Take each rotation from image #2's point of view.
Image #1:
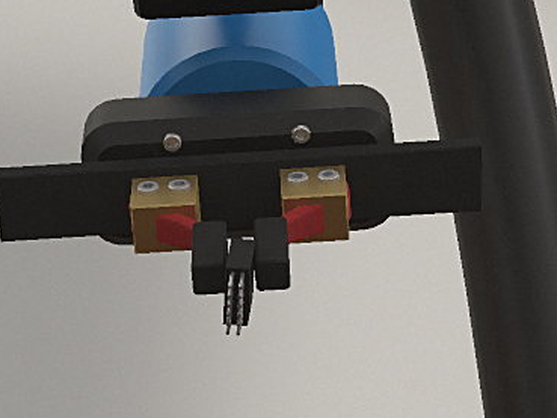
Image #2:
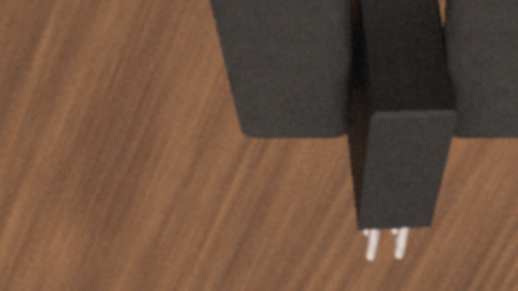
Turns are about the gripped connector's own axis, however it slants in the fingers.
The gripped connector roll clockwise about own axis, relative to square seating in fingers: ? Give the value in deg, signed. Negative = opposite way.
-6.4
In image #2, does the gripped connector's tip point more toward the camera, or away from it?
away
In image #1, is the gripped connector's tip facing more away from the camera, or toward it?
toward
